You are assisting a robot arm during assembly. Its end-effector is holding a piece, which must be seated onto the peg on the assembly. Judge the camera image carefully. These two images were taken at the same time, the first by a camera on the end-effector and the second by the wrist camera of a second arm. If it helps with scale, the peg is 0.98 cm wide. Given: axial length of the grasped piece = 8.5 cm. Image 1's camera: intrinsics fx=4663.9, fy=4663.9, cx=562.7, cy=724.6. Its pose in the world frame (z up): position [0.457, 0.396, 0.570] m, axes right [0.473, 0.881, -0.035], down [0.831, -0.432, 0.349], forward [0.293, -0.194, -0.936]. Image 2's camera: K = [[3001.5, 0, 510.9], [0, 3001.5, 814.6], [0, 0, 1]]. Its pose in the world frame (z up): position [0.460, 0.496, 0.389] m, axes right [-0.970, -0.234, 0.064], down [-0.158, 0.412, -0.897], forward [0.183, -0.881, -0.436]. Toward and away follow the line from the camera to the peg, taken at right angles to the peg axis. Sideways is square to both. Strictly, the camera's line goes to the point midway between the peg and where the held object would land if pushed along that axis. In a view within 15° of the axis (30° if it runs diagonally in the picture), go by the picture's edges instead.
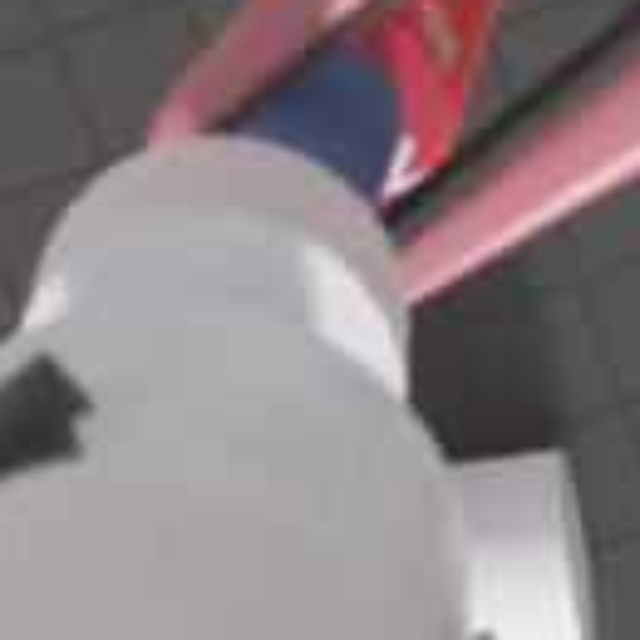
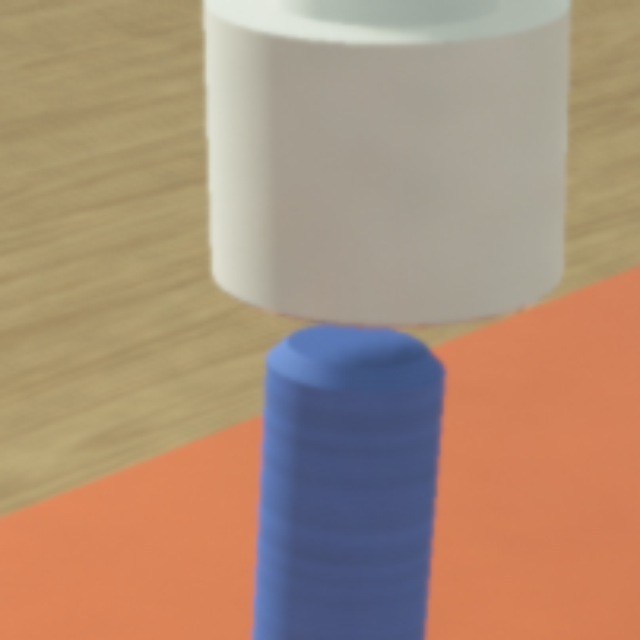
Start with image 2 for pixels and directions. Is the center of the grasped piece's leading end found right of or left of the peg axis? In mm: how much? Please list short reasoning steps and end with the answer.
Leading end at [388, 273], peg at [357, 345]
Gap along the axis ≈ 4.6 mm
Pushed straight on, it lands at [382, 356]
Its miss has a component of 25.5 px right
Scale that way ≈ 18.48 px/mm
Offset = 25.5 / 18.48 = 1.4 mm
Answer: 1.4 mm right
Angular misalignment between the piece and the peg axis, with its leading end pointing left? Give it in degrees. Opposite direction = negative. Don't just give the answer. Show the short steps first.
Leading end at [388, 273]
10 mm back along its center line: [387, 86]
If it were straight, that would be at [400, 85]
The difference has a component of 13.0 px left
At about 19.34 px/mm, that's 13.0 / 19.34 = 0.7 mm
Its rear end leans asin(0.7 / 10) = 4° that way, so its leading end points right
Answer: -4
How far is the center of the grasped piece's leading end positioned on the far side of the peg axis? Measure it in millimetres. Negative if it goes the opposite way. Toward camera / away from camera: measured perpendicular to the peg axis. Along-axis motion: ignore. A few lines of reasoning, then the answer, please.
Image 2: leading end at [388, 273], peg at [357, 345]
Image 1: leading end at [221, 316], peg at [227, 335]
Let g be the gap along the axis, d the offset away from image 2's camera, and s the offset to the right in image 2
s ≈ 1.4 mm
In image 2 it looks 3.9 mm out along the axis: 0.95 g + 0.3 d = 3.9
In image 1 it looks -0.7 mm out along the axis: 0.28 g + 0.89 d - 0.36 s = -0.7
Solving: g = 4.6 mm, d = -1.7 mm
Answer: -1.7
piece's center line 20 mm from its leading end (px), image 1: [200, 438]
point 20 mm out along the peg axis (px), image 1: [178, 443]
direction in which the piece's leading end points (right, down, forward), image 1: [-0.02, -0.36, 0.93]
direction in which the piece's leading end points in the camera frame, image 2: [-0.02, 0.88, 0.47]
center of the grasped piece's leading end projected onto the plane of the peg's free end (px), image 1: [232, 294]
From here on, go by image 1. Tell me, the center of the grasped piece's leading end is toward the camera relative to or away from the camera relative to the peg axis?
toward
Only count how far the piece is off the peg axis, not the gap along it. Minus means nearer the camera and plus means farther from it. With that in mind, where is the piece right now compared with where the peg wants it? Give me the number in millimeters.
-2.1 mm
